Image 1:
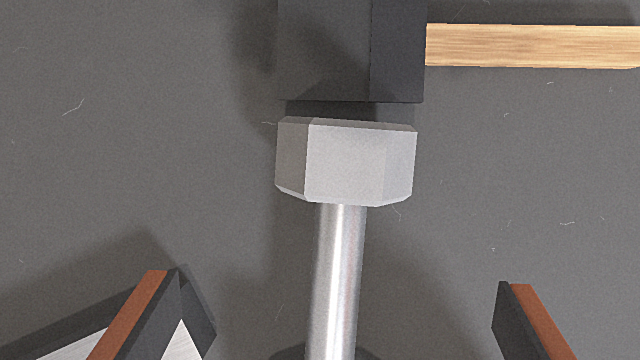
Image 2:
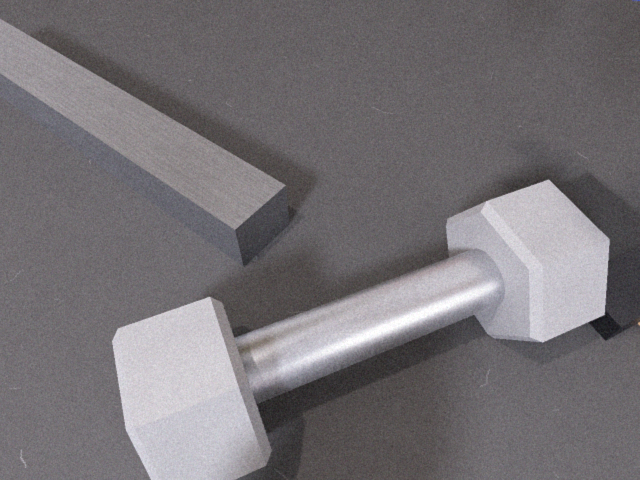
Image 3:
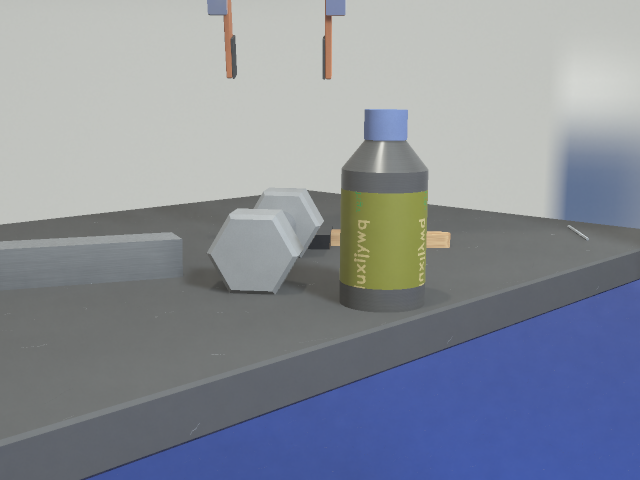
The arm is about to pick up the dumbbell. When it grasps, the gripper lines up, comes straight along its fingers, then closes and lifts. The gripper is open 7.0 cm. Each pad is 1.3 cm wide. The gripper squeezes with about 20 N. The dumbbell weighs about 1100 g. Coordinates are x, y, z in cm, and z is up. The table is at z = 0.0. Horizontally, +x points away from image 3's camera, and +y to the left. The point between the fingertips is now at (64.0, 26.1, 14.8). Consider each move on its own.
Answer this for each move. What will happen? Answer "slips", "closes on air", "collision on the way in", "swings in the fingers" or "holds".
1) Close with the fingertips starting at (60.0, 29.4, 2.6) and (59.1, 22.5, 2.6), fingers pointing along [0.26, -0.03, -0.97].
holds
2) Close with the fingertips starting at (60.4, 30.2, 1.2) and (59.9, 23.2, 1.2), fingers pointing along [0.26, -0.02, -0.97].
holds
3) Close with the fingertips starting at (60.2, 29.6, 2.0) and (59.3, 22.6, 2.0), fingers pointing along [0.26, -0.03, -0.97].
holds
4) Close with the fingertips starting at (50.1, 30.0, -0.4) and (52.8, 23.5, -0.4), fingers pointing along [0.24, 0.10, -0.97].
collision on the way in
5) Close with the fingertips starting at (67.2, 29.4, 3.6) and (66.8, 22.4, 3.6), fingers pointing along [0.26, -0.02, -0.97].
slips
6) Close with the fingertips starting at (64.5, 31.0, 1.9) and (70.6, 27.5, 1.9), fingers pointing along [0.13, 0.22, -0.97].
slips
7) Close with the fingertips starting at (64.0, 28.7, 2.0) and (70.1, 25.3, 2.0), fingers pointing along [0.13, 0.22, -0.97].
swings in the fingers
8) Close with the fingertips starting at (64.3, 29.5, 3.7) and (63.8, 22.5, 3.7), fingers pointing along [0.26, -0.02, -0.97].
slips
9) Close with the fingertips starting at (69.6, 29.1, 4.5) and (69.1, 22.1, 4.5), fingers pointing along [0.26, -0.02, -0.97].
closes on air
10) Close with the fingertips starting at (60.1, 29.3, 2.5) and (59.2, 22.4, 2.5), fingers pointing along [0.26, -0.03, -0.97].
holds
